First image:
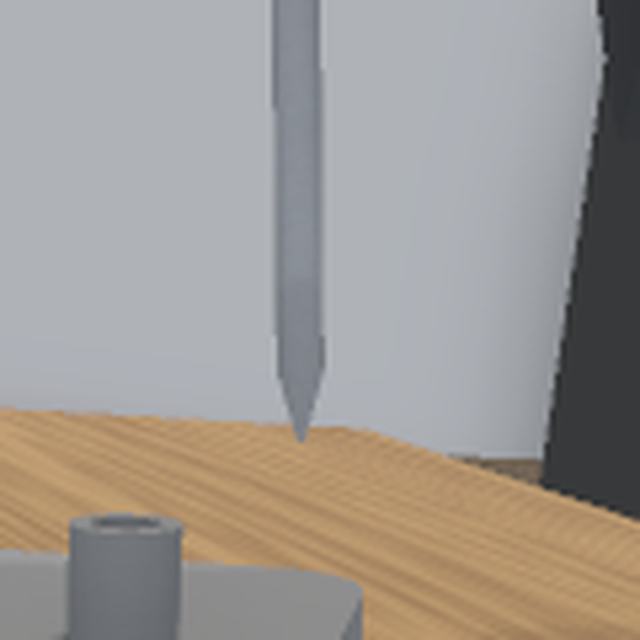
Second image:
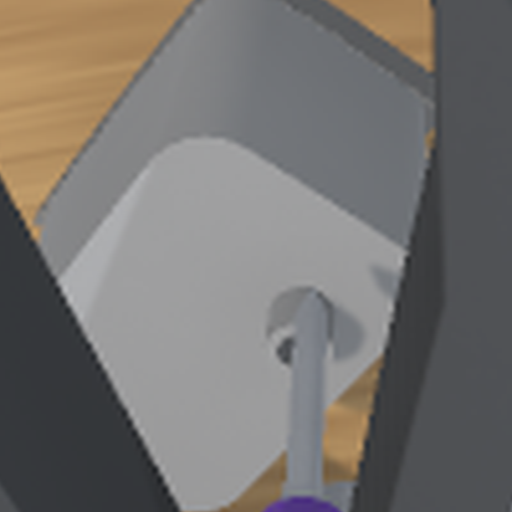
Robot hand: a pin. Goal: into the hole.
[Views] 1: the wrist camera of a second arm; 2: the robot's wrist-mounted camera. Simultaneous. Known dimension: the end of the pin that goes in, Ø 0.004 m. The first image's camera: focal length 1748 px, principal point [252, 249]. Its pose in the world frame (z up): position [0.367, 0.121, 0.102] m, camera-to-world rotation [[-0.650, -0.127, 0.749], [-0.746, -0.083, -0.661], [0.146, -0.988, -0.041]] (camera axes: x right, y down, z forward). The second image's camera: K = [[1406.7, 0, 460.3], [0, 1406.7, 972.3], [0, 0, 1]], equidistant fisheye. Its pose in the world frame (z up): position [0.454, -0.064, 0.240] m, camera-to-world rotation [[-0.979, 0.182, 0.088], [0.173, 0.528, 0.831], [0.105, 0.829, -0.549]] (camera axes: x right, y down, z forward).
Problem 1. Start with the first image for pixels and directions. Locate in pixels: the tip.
[301, 442]
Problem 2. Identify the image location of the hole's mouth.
[126, 522]
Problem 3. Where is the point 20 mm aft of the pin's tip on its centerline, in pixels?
[298, 201]
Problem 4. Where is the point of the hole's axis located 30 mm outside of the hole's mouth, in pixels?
[137, 149]
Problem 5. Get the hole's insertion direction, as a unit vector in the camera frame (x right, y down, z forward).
[-0.03, 1.00, 0.02]
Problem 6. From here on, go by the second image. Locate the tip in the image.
[312, 289]
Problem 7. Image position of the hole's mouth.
[298, 351]
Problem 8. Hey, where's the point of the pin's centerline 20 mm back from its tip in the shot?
[307, 392]
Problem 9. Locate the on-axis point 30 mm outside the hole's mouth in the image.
[286, 498]
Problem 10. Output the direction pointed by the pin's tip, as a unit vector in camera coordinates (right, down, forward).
[-0.04, -0.91, 0.42]
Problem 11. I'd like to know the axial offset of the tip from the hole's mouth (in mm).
6 mm
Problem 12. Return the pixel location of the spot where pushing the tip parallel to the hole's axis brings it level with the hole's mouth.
[315, 262]
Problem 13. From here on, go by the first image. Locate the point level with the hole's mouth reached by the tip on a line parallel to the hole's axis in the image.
[298, 518]
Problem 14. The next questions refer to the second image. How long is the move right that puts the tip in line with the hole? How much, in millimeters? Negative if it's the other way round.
-1
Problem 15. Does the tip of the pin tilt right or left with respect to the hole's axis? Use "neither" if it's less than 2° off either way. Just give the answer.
neither
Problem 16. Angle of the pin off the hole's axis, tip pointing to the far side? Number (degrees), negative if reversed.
-3
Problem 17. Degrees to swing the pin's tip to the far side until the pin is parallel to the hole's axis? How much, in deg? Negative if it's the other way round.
3
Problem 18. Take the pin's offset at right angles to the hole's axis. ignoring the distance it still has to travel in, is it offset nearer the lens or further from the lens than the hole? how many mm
nearer the lens, 15 mm
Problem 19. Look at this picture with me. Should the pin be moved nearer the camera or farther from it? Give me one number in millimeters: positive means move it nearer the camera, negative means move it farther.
-15 mm
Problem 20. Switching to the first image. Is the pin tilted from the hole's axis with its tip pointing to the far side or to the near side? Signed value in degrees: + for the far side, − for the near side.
2
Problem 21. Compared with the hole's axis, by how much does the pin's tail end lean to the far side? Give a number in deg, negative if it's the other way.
-2
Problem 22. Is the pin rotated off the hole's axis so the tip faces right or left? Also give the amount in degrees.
Right, 3°
